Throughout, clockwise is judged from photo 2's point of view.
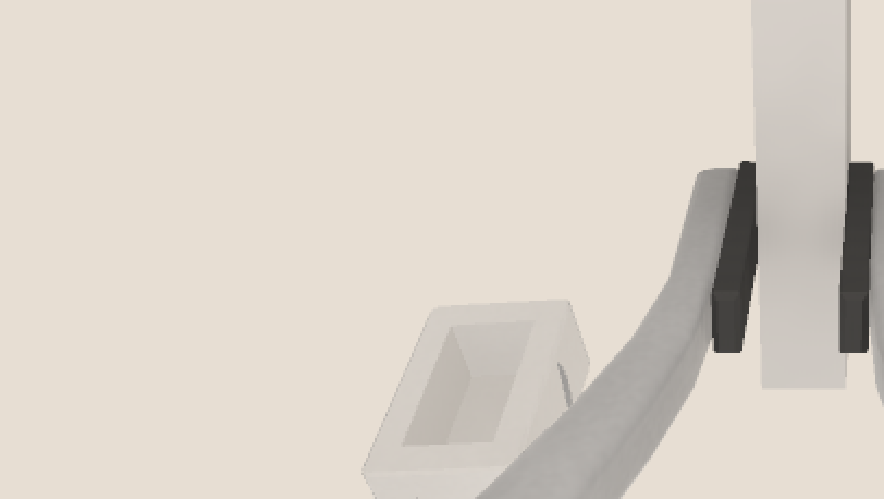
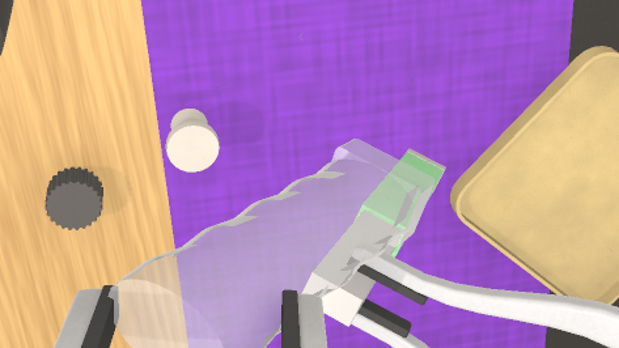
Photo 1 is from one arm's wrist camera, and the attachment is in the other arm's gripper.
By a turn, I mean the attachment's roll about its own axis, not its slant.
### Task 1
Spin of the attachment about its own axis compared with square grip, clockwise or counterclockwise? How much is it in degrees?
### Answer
clockwise, 17°
